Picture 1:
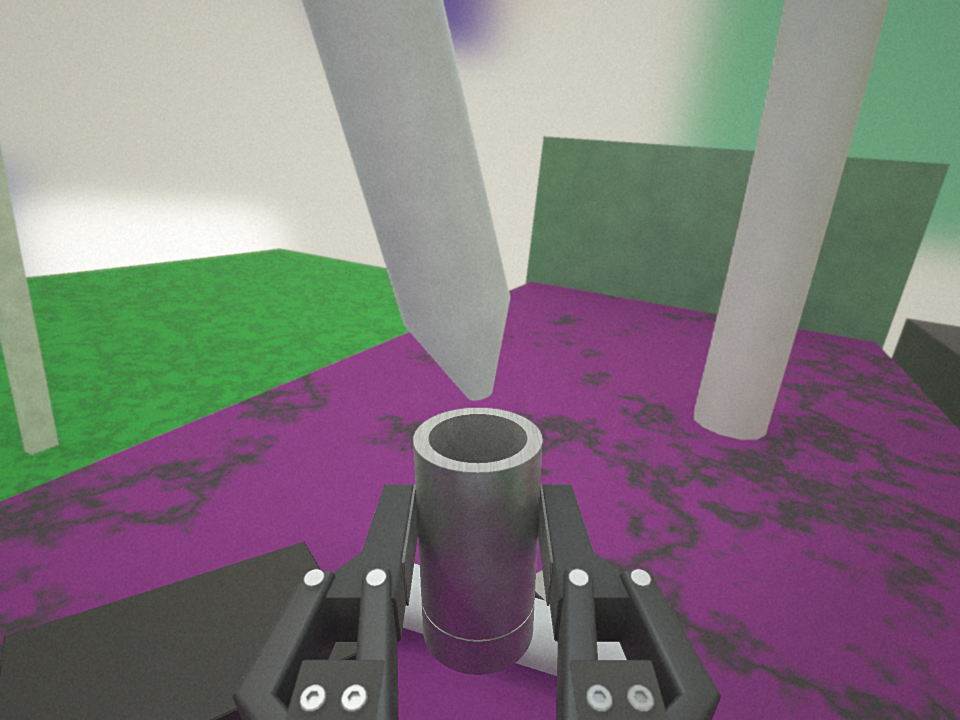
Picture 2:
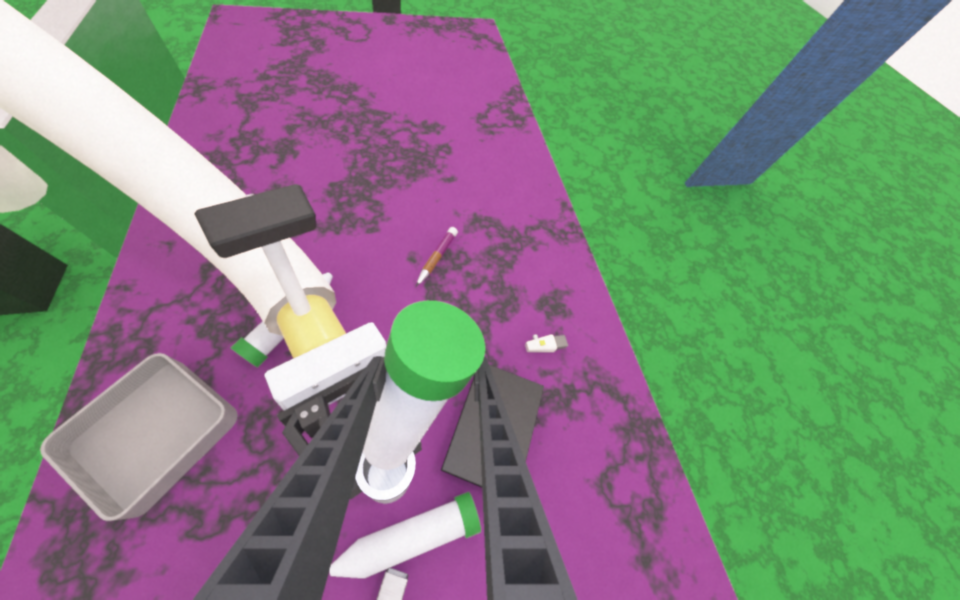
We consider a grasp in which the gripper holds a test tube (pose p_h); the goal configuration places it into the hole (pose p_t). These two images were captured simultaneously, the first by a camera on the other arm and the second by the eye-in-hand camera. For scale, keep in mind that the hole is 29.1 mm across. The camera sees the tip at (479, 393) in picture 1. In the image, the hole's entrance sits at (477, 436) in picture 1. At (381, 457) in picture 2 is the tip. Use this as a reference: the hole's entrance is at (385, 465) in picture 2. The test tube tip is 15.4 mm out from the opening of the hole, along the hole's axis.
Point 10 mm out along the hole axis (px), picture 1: (477, 405)
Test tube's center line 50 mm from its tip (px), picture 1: (431, 213)
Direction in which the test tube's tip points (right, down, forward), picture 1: [0.23, 0.89, 0.39]
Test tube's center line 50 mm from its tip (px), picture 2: (396, 425)
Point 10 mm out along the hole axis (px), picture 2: (385, 463)
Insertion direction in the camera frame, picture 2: [-0.17, 0.54, 0.82]
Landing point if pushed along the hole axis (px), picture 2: (382, 460)
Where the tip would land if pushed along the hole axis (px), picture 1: (479, 442)
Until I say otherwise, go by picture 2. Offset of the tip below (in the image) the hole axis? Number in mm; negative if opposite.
-3
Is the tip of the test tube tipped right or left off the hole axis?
Left
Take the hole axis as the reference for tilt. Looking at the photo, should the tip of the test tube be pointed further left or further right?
It should be pointed further right.
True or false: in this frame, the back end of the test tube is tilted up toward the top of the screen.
True
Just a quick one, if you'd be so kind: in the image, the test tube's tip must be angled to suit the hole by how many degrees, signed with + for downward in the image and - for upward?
-10°
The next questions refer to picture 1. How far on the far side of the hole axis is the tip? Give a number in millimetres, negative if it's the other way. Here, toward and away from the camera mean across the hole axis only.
-4
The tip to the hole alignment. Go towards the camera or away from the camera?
Away
